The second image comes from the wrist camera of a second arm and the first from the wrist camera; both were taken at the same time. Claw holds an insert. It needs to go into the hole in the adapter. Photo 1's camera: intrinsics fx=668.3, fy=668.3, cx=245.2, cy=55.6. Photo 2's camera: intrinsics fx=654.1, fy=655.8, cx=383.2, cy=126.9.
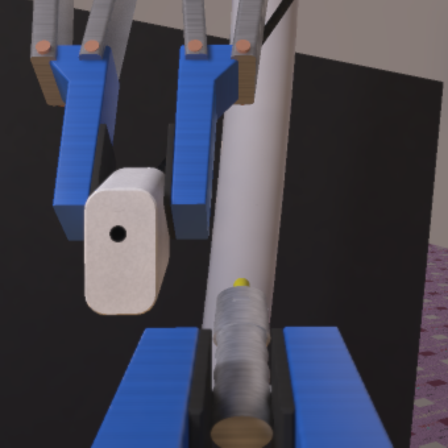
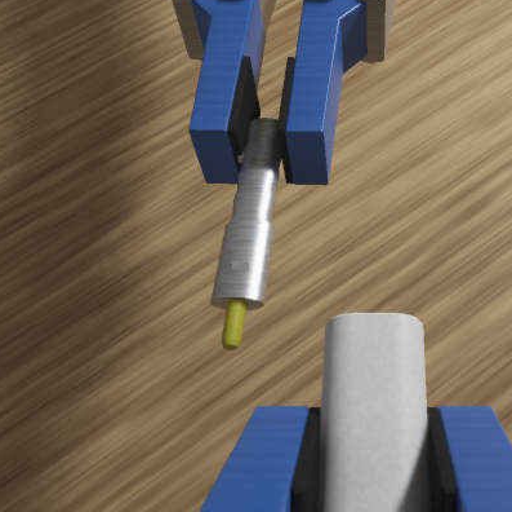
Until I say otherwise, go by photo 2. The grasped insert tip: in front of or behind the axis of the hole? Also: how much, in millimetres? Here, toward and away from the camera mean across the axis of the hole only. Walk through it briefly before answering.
Photo 2: tip at [230, 347], hole at [377, 336]
Photo 1: tip at [241, 284], hole at [118, 233]
Let g be the gap along the axis, d the offset away from photo 2's camera, and s the offset to the right in photo 2
s ≈ -28.6 mm
In photo 2 it looks -2.1 mm out along the axis: 0.93 g - 0.36 d - 0.04 s = -2.1
In photo 1 it looks -5.5 mm out along the axis: 0.3 g + 0.74 d + 0.61 s = -5.5
Solving: g = 2.4 mm, d = 15.2 mm
So: 15.2 mm behind
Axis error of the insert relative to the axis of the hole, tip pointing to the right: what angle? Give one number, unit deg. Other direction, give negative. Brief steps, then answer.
Tip at [230, 347]
50 mm back along its center line: [262, 156]
If it were straight, that would be at [258, 151]
The difference has a component of 4.0 px to the right
At about 3.99 px/mm, that's 4.0 / 3.99 = 1.0 mm
Its back end leans asin(1.0 / 50) = 1° that way, so its tip points to the left
So: -1
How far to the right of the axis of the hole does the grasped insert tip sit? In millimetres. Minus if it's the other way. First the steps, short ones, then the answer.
Tip at [230, 347], hole at [377, 336]
Gap along the axis ≈ 2.4 mm
Pushed straight in, it lands at [228, 359]
Its miss has a component of 147.1 px to the left
Scale that way ≈ 5.14 px/mm
Offset = 147.1 / 5.14 = 28.6 mm
So: -28.6
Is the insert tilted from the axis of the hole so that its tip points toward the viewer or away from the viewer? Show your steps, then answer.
Tip at [230, 347]
50 mm back along its center line: [262, 156]
If it were straight, that would be at [258, 151]
The difference has a component of 4.0 px away from the viewer
At about 2.36 px/mm, that's 4.0 / 2.36 = 1.7 mm
Its back end leans asin(1.7 / 50) = 2° that way, so its tip points toward the viewer
So: toward
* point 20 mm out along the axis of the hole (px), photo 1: [102, 258]
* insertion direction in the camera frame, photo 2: [0.01, 0.77, -0.63]
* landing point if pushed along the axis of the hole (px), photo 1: [241, 280]
